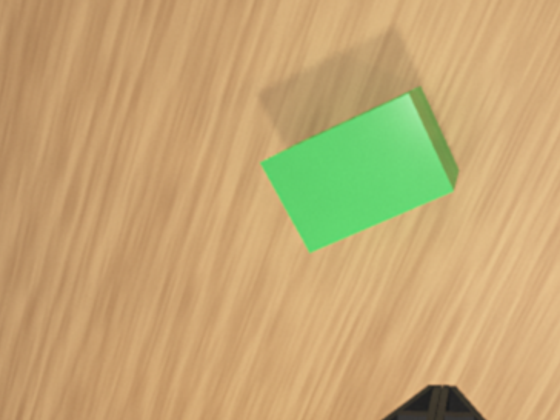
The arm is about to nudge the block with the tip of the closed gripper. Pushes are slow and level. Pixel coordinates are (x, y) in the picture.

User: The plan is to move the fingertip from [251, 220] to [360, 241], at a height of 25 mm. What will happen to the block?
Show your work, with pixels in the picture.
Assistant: In the picture, it goes mostly right.
The center of mass is at [367, 166].
The push's line passes below the center of mass.
Pushing right, below the center of mass, turns it counterclockwise.
Answer: It slides, and turns counterclockwise by about 35° (seen from above).
